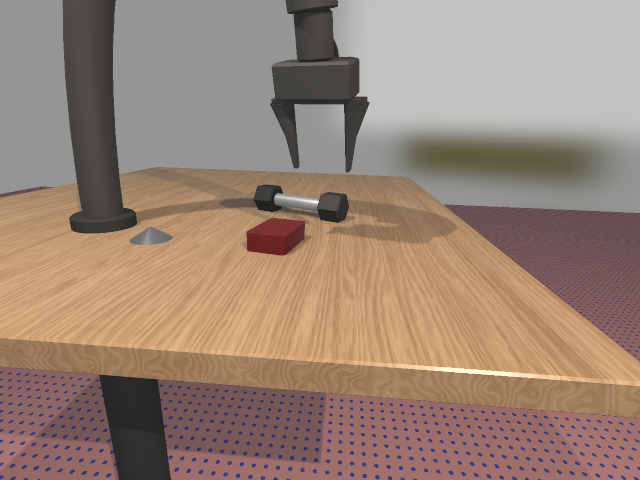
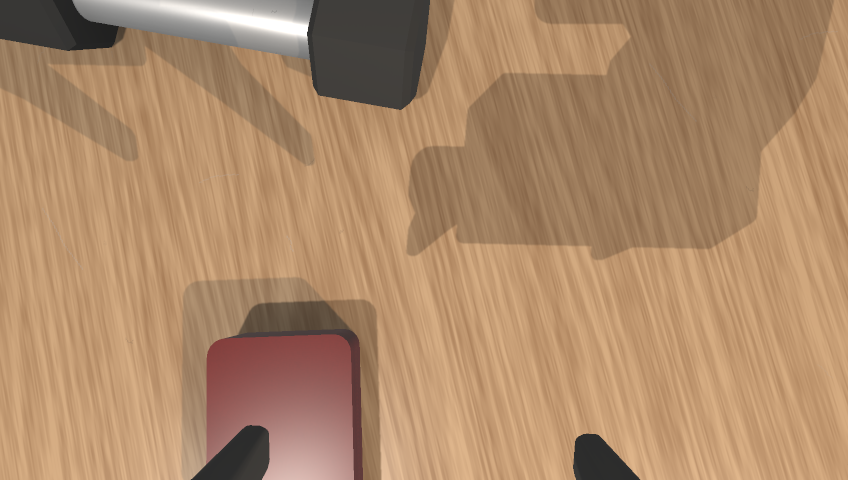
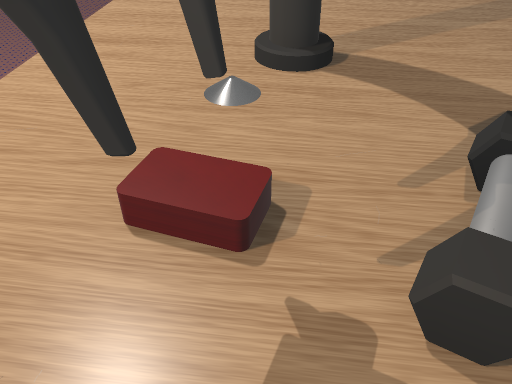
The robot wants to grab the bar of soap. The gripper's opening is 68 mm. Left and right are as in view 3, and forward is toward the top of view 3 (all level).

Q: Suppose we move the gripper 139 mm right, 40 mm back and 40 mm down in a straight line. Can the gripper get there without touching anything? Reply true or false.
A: true
